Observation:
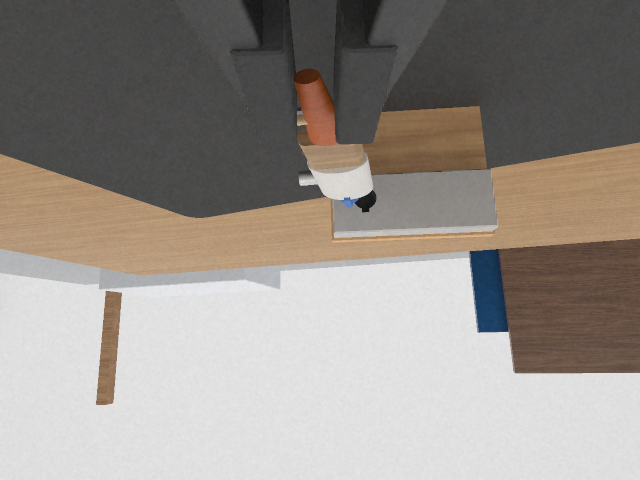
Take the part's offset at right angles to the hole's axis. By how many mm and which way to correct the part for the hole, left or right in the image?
6.7 mm right
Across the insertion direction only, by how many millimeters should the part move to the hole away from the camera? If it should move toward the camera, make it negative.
+1.1 mm
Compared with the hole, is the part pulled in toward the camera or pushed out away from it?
Pulled in
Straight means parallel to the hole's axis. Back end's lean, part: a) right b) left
b
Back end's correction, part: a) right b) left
a
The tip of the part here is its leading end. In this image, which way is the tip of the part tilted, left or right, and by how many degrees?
Right, 6 degrees
